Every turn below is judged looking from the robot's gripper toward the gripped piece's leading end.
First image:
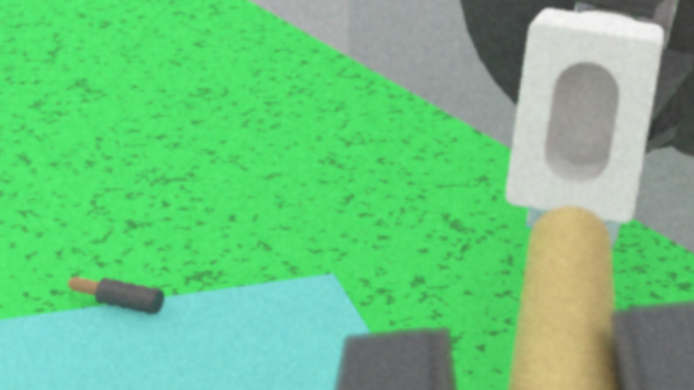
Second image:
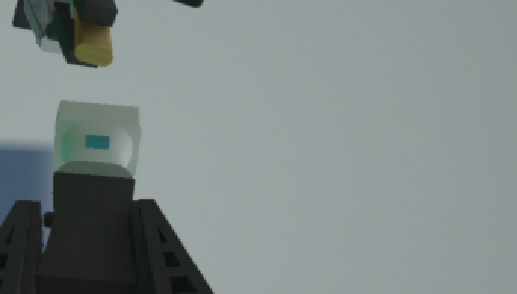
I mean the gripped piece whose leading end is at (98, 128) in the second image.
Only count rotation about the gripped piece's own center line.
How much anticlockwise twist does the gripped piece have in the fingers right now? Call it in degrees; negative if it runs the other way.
-5

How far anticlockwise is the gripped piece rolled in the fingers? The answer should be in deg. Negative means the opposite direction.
-5
